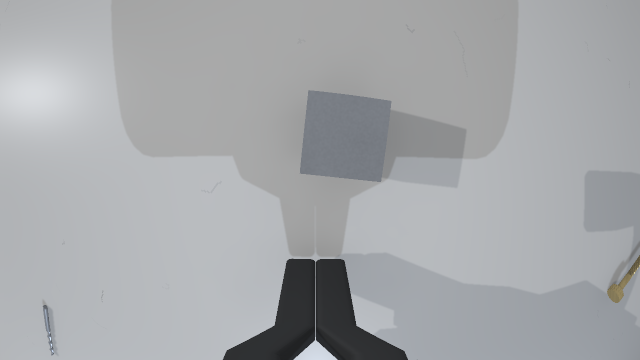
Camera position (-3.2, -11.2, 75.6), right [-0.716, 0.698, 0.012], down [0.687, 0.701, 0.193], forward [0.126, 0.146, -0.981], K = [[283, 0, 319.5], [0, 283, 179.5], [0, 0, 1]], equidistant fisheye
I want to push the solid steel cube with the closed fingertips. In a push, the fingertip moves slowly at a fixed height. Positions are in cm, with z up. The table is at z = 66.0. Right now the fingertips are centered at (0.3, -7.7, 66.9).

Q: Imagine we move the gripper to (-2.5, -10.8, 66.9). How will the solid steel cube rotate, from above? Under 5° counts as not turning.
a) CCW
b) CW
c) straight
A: b

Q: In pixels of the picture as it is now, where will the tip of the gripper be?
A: (308, 151)

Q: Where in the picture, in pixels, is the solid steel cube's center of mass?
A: (342, 135)

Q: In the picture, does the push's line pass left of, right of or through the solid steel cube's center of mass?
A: Left of it

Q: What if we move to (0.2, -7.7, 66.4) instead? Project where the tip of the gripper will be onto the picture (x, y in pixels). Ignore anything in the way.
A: (318, 262)

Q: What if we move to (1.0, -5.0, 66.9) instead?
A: (350, 322)

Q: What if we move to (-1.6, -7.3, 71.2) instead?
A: (394, 323)

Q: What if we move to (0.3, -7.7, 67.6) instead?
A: (315, 281)
